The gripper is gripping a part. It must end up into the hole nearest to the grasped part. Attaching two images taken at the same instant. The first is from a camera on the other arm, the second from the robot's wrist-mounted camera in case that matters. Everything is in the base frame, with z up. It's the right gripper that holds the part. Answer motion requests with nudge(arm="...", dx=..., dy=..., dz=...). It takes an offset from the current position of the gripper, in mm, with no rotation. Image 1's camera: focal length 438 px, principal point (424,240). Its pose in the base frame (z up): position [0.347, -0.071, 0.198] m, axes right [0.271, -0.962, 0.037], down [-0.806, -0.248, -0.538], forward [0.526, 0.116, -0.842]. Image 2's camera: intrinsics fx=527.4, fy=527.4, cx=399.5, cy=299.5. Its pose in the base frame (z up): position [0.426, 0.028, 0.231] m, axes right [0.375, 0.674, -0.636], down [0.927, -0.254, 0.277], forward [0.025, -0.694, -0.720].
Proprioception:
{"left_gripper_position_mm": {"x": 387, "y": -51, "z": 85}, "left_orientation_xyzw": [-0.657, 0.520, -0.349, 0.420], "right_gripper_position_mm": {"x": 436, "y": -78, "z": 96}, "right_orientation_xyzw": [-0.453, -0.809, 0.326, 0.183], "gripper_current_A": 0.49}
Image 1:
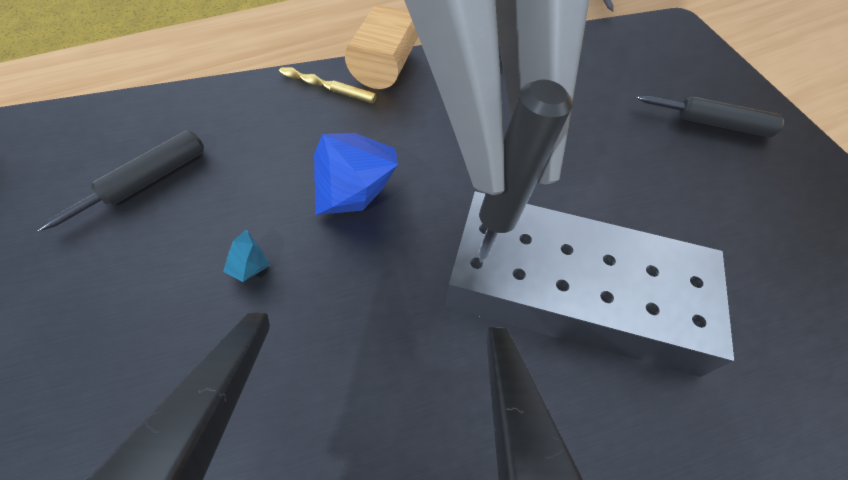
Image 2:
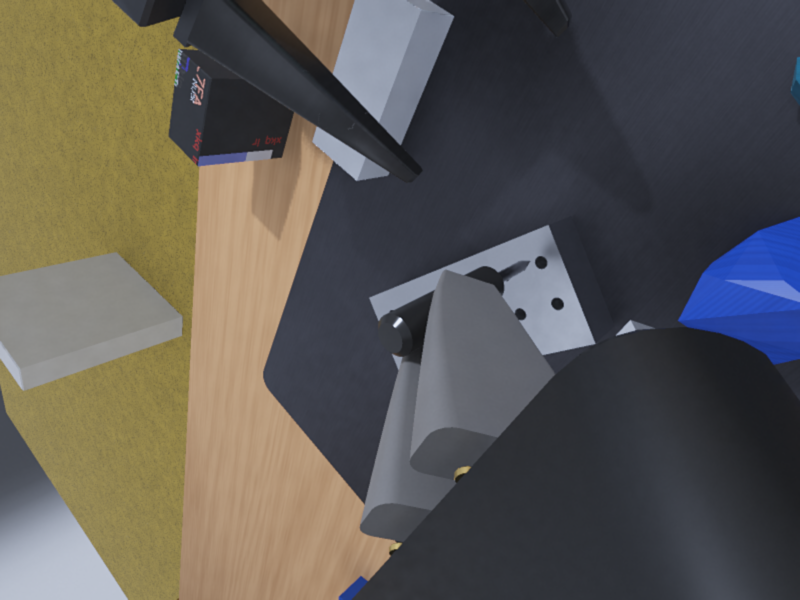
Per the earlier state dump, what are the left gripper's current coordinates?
{"x": 387, "y": -51, "z": 85}
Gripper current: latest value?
0.49 A
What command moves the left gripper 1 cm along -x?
nudge(arm="left", dx=-10, dy=0, dz=0)
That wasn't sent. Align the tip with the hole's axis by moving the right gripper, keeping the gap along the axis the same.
nudge(arm="right", dx=2, dy=1, dz=0)
